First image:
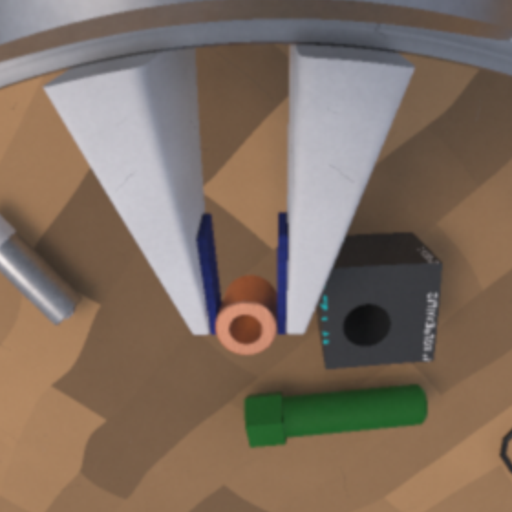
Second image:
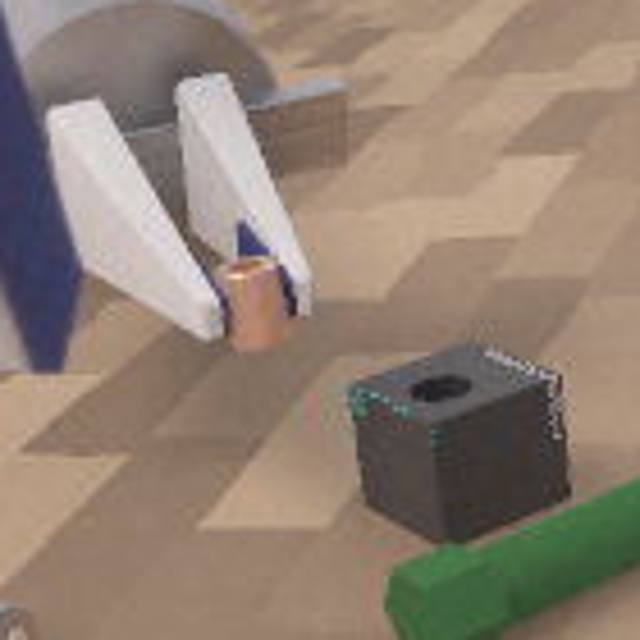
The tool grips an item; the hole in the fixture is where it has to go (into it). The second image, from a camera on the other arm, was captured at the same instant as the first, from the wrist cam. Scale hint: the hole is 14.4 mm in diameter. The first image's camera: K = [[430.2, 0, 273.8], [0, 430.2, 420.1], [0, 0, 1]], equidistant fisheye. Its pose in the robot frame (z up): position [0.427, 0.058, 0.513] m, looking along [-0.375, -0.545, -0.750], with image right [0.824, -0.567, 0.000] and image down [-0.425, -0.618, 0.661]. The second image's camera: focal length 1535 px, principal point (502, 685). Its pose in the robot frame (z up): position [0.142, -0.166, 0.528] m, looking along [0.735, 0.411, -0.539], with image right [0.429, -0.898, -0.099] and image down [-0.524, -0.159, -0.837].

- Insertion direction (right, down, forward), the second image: [0.10, 0.84, 0.54]
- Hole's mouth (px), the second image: (441, 388)
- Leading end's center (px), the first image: (251, 299)
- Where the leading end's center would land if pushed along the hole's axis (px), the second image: (276, 409)
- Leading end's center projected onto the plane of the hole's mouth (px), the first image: (253, 275)
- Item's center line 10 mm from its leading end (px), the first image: (247, 318)
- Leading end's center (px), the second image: (262, 338)
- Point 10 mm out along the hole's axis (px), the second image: (435, 344)
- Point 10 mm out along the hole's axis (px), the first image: (373, 343)
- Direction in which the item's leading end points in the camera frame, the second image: [0.14, 0.84, 0.52]
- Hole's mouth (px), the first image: (367, 325)

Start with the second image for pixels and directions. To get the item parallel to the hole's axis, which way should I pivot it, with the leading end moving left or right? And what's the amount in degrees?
2.0° left
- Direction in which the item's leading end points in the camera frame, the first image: [0.02, -0.64, 0.77]

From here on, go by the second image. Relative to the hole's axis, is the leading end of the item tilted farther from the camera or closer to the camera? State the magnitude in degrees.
1.2° closer

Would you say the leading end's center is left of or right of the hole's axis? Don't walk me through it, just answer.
Left

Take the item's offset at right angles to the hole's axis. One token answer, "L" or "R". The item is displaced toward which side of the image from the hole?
L
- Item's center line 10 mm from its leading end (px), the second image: (252, 292)

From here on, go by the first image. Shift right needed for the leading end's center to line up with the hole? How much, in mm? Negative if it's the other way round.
28.8
